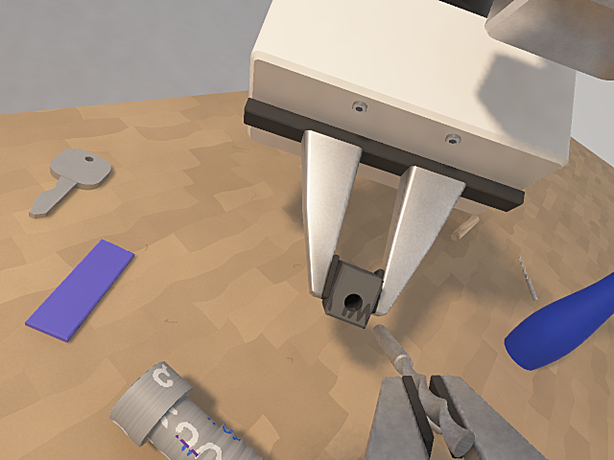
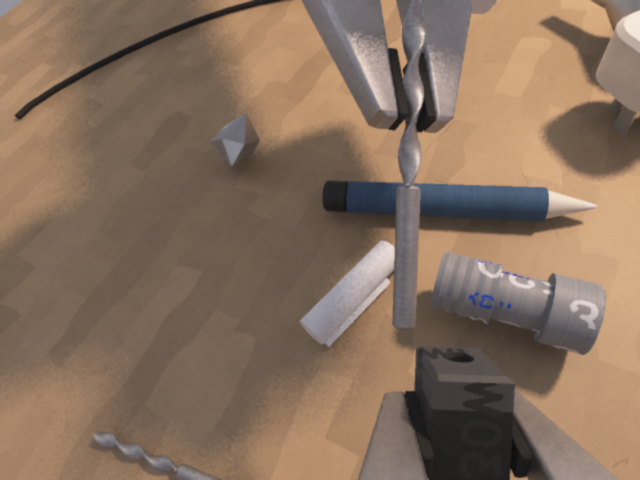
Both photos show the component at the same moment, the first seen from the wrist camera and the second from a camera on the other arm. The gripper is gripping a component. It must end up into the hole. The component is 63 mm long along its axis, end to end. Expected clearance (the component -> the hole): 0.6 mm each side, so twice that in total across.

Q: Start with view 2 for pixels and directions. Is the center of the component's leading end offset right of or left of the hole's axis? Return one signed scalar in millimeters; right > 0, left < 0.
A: -11
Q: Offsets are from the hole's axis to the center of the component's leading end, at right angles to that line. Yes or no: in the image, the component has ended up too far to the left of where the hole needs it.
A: Yes
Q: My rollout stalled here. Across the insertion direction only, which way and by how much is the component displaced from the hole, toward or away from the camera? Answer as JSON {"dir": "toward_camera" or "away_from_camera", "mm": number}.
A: {"dir": "away_from_camera", "mm": 3}
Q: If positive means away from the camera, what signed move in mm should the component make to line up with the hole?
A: -3 mm
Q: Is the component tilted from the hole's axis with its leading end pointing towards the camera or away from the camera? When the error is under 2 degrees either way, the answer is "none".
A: none
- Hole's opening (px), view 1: (353,302)
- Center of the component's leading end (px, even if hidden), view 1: (379,331)
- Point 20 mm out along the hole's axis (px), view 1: (364,319)
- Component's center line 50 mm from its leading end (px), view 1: (434,405)
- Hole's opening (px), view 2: (458,357)
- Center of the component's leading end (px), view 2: (403,327)
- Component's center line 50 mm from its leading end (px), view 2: (412,75)
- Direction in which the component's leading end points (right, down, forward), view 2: [-0.02, 1.00, 0.08]
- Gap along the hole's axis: 4 mm
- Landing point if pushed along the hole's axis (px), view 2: (403,347)
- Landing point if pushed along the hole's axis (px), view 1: (376,327)
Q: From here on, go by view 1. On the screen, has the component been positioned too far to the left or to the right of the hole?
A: It has been positioned too far to the right.
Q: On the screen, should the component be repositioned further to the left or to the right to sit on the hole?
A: It should be repositioned further to the left.
